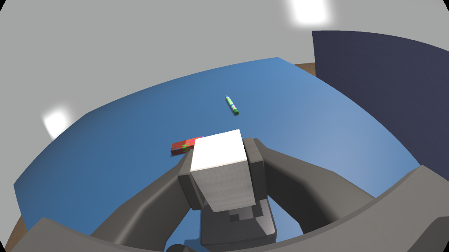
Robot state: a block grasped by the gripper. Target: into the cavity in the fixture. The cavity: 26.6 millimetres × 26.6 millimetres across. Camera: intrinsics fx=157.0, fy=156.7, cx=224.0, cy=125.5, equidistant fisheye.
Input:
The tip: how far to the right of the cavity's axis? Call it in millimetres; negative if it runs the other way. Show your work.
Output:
Tip at (232, 192), cavity at (242, 204)
Gap along the axis ≈ 18.6 mm
Pushed straight in, it lands at (237, 206)
Its miss has a component of 4.9 px to the left
Scale that way ≈ 1.35 px/mm
Offset = 4.9 / 1.35 = 3.6 mm
Answer: -3.6
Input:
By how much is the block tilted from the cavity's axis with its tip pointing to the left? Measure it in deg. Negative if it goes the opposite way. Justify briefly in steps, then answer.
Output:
Tip at (232, 192)
30 mm back along its center line: (221, 161)
If it were straight, that would be at (221, 161)
The difference has a component of 0.0 px to the left
At about 1.89 px/mm, that's 0.0 / 1.89 = 0.0 mm
Its top leans asin(0.0 / 30) = 0° that way
Answer: 0
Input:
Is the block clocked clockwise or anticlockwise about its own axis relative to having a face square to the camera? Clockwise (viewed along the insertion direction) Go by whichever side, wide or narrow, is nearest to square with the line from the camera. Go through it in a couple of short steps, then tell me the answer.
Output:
Across its tip, its midline runs from (214, 196) to (251, 188)
Square to the camera, that would run from (214, 198) to (250, 186)
So it's rolled about 10° clockwise
Answer: clockwise
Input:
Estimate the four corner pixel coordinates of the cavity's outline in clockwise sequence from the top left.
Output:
(223, 193), (256, 187), (263, 215), (225, 222)
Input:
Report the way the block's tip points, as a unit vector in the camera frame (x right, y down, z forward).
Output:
[0.23, 0.84, 0.49]
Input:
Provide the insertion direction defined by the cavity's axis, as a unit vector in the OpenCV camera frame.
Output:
[0.23, 0.84, 0.49]
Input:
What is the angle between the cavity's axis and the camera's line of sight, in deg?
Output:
31
